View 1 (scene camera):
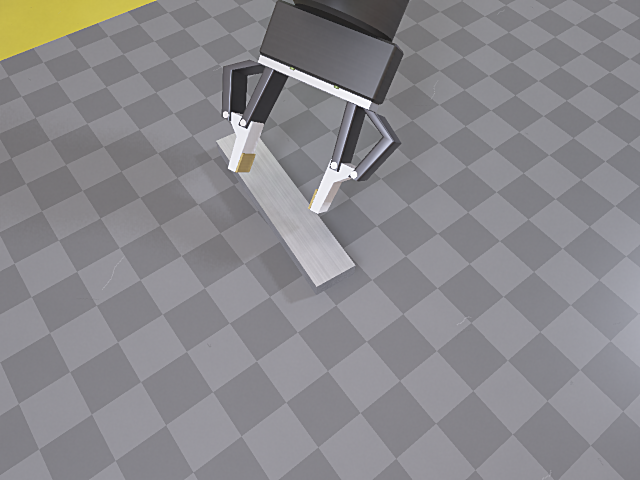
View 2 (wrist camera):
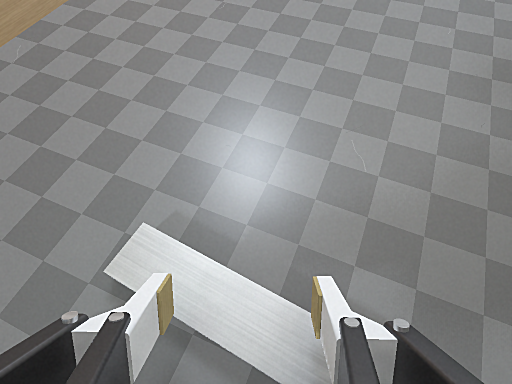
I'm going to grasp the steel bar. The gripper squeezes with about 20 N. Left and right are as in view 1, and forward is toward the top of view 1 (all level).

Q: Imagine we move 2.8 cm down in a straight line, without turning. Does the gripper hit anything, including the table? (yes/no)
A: yes
